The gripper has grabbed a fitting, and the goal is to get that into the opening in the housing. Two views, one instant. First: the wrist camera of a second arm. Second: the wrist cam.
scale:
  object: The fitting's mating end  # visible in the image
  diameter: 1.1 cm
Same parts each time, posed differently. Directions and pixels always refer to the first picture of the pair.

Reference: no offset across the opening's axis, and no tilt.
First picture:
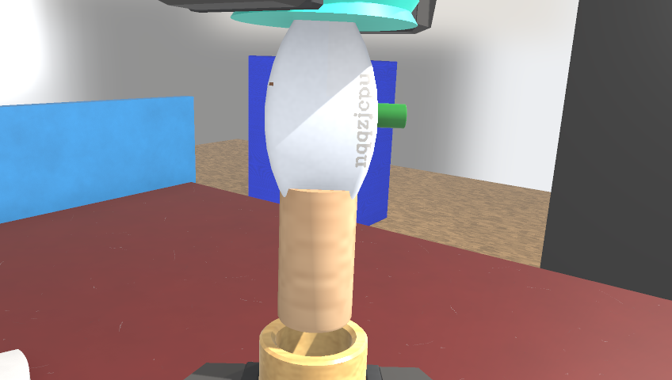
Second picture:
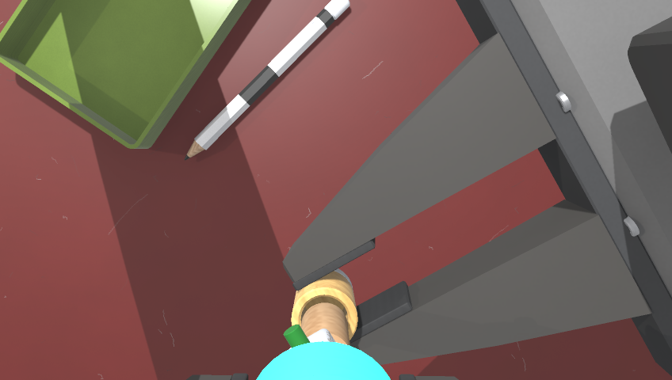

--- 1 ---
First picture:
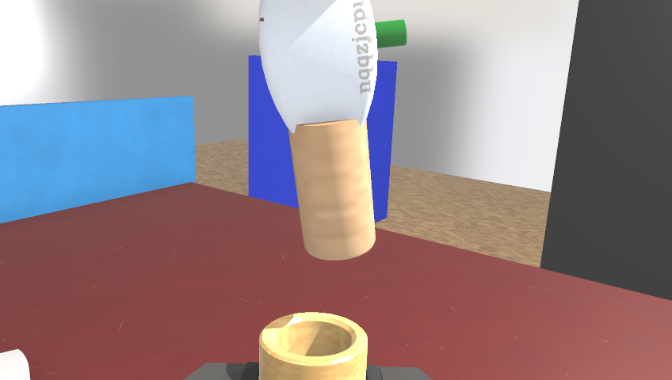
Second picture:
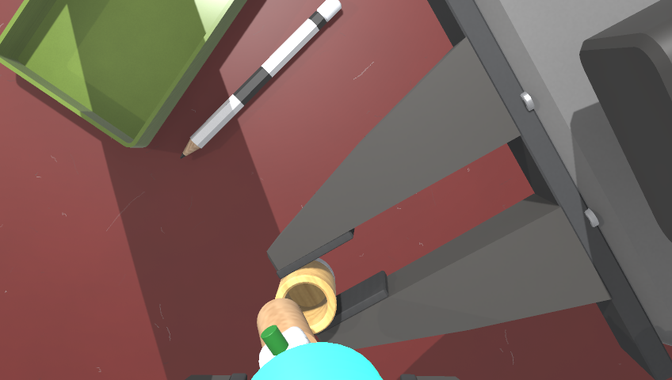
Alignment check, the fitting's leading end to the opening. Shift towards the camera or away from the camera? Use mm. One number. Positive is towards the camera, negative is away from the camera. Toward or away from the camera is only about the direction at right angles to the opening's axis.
4

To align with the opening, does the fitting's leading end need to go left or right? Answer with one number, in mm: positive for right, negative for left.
-3

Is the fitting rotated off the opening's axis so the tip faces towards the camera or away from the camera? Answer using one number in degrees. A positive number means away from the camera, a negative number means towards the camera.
10
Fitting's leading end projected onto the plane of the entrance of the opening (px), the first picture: [336, 322]
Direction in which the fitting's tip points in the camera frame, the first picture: [0.10, 0.92, 0.37]

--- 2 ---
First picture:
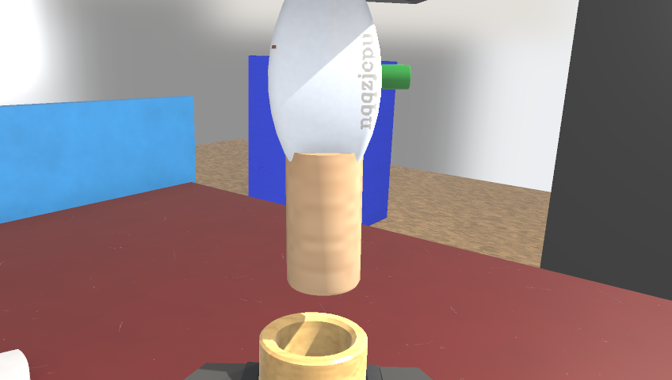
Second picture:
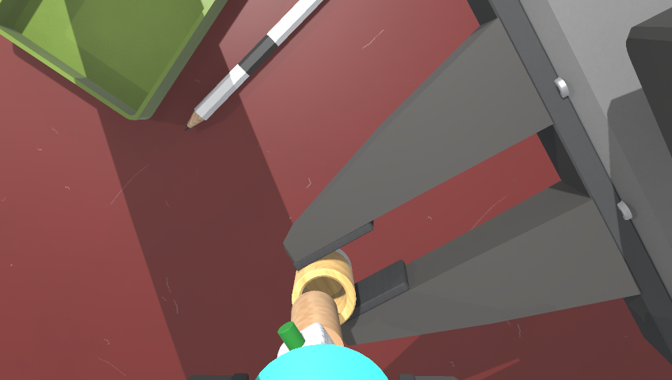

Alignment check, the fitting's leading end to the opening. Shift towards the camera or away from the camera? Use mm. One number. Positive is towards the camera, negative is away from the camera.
2

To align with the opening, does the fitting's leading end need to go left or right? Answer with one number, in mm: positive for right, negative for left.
-1

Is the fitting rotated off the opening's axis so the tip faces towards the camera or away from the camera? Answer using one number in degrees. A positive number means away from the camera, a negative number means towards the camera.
2
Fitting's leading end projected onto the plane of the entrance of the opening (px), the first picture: [321, 329]
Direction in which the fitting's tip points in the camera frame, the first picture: [-0.01, 0.97, 0.25]
